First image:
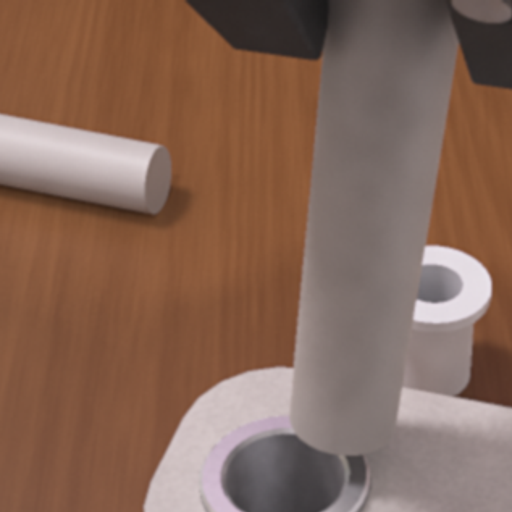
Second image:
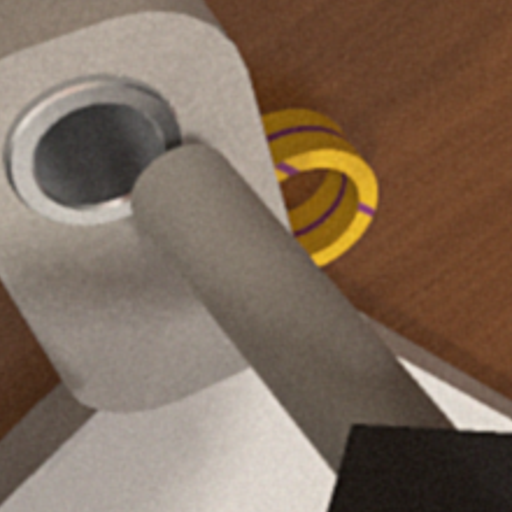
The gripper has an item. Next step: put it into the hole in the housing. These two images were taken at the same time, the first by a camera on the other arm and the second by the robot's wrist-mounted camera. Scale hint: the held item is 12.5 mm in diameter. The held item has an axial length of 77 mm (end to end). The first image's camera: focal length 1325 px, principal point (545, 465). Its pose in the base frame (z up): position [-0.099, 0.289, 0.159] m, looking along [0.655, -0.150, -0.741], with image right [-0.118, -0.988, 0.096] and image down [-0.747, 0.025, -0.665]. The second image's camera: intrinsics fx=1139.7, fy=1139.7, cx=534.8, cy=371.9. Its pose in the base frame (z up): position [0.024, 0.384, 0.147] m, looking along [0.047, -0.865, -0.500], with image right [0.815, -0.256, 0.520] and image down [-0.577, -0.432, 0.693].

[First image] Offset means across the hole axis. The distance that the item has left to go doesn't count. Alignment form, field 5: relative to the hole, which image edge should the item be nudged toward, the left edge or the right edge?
Left edge
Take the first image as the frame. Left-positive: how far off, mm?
-7 mm
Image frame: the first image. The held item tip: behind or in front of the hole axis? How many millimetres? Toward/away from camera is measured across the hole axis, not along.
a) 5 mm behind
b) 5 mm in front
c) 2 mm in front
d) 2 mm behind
a
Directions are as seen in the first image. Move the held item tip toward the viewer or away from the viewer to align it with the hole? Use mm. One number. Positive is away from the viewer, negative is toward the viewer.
-5
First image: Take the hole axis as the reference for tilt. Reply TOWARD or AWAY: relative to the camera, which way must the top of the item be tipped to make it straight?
TOWARD
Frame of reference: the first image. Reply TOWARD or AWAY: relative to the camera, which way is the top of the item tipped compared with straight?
AWAY
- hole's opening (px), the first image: (285, 474)
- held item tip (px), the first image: (343, 419)
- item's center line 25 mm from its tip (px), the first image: (366, 240)
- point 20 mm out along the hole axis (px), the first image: (275, 348)
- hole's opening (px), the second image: (100, 158)
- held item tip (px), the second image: (181, 188)
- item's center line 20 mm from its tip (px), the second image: (273, 301)
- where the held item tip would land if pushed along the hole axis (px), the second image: (169, 169)
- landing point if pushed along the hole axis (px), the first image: (343, 441)
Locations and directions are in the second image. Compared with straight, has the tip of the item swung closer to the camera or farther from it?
closer
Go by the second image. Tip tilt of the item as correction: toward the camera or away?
As correction, the tip should be tilted 5° away from the camera.
